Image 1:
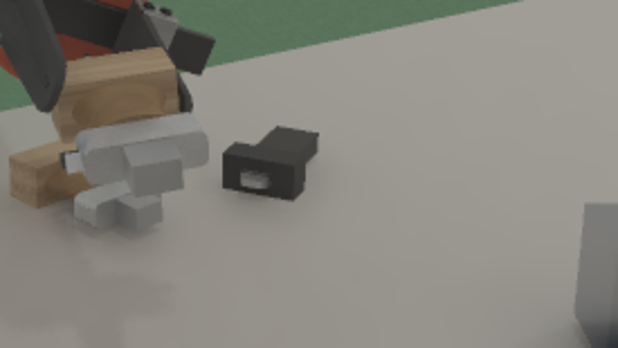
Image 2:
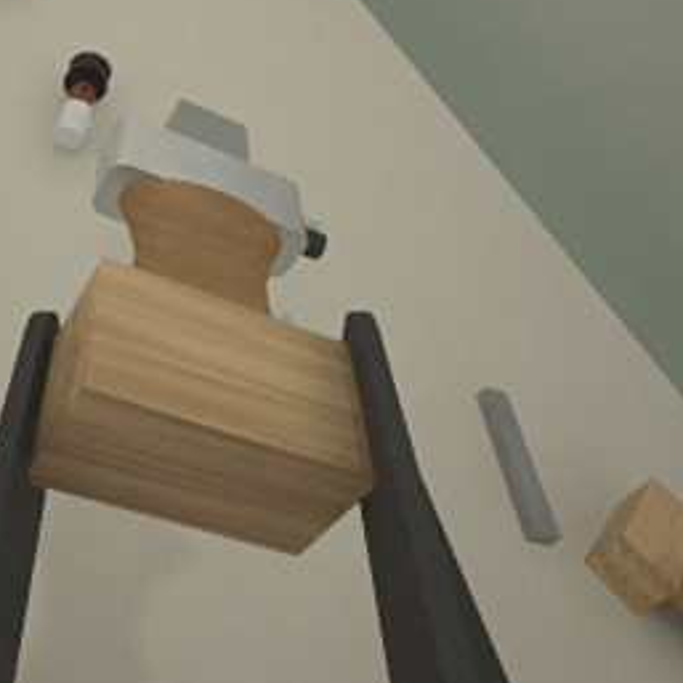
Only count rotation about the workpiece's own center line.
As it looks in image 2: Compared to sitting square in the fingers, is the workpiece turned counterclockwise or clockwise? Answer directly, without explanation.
clockwise

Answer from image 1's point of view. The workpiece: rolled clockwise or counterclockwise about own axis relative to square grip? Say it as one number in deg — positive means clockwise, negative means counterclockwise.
-27

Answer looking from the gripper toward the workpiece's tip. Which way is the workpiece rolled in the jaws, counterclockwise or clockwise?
clockwise

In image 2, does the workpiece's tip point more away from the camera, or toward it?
away

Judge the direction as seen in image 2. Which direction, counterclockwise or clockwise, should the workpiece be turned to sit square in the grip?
counterclockwise
